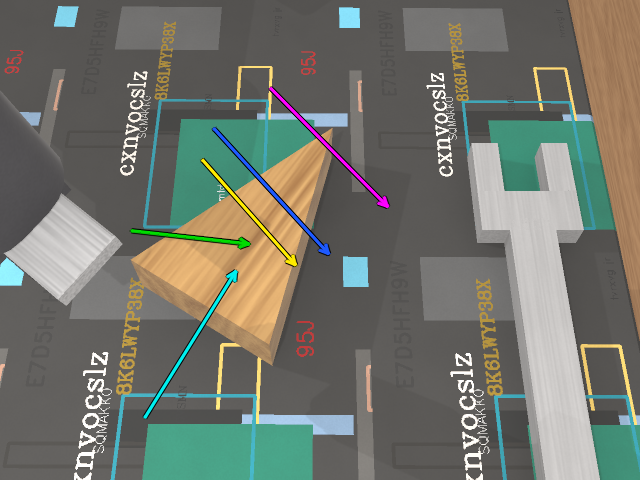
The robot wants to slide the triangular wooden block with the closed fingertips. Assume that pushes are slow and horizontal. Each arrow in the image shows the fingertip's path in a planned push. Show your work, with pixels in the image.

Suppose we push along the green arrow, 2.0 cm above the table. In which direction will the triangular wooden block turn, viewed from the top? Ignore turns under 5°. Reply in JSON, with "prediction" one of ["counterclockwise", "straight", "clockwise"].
Center of mass: (248, 251)
Path: (132, 230) to (248, 243)
The line of the push goes through the center of mass.
The fingertip meets that side 44° from head-on, so it slides along it, and the force ends up right of the center of mass.
That turns it counterclockwise.
Answer: {"prediction": "counterclockwise"}
